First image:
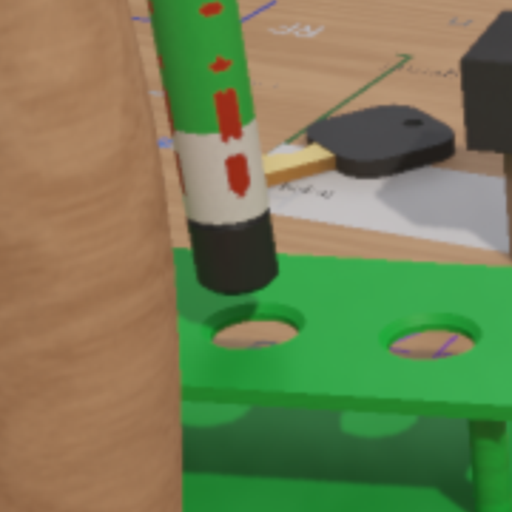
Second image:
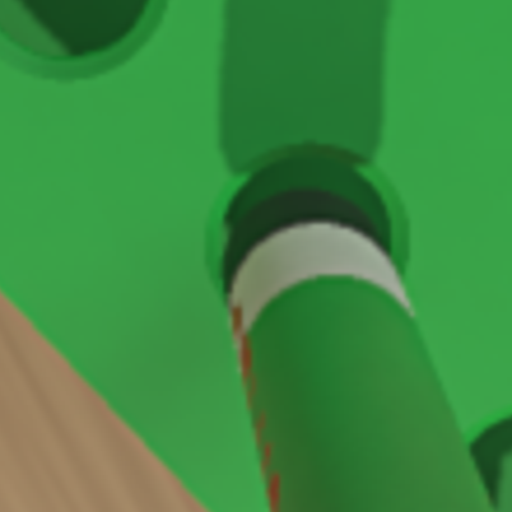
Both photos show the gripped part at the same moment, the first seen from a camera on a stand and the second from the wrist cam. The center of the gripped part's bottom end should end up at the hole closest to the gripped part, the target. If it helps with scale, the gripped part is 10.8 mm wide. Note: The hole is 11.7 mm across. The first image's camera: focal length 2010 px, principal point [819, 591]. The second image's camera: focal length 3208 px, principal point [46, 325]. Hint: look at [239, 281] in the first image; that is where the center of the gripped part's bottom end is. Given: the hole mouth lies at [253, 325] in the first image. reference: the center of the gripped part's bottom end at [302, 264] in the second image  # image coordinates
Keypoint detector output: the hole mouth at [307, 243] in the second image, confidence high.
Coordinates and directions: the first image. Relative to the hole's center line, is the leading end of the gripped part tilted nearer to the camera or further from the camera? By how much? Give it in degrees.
0.9° nearer

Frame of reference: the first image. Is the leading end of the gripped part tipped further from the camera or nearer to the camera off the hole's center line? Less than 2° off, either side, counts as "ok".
ok
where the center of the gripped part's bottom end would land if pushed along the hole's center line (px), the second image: [294, 237]
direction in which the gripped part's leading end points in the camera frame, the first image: [-0.01, 0.83, 0.56]
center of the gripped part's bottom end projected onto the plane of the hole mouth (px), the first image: [246, 326]

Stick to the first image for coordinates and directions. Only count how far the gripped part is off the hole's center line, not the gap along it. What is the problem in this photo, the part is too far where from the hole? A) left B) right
A

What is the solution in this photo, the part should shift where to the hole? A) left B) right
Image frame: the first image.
B

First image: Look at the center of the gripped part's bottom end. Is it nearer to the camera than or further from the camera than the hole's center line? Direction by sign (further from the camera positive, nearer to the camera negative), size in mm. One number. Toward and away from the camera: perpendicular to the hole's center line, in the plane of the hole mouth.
0.0
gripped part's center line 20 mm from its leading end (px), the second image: [329, 350]
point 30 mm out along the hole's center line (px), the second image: [349, 379]
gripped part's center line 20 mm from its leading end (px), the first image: [215, 139]

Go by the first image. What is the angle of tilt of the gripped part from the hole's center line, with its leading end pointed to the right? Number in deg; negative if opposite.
0.7
